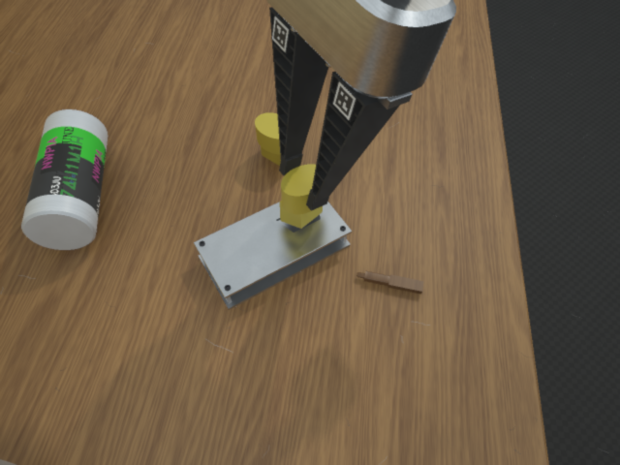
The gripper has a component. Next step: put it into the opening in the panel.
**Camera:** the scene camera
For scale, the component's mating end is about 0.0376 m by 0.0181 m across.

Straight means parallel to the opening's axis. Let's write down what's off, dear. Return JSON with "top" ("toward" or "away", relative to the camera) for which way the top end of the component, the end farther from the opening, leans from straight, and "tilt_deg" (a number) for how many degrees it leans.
{"top": "away", "tilt_deg": 7}
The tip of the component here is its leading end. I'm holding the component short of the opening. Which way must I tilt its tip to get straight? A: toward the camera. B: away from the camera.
B
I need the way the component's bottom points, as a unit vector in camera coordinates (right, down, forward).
[-0.01, 0.65, 0.76]
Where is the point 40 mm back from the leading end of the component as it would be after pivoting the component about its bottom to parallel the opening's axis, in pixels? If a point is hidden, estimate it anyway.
[303, 184]
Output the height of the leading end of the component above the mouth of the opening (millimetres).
3.8 mm
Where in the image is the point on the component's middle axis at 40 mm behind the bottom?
[304, 180]
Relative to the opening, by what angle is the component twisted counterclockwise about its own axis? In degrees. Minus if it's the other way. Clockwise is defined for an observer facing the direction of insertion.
15
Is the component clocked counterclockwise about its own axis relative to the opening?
yes
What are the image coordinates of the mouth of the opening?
[301, 217]
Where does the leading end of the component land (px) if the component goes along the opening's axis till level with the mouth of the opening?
[304, 218]
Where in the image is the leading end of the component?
[304, 215]
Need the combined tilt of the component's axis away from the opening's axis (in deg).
7 degrees
